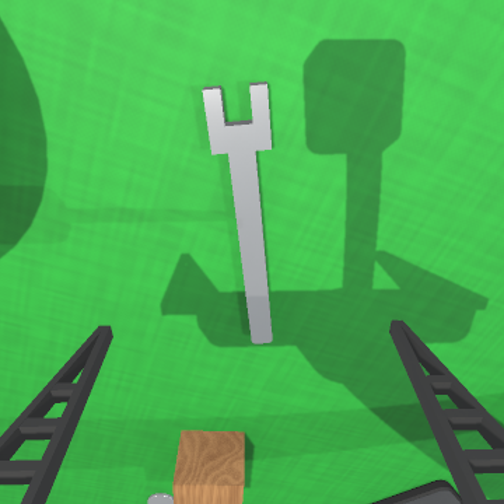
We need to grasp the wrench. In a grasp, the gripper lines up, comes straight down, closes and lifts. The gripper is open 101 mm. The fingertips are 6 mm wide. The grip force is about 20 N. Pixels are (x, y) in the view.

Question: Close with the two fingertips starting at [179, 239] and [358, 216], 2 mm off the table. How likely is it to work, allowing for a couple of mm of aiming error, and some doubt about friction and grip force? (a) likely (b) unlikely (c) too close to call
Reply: a
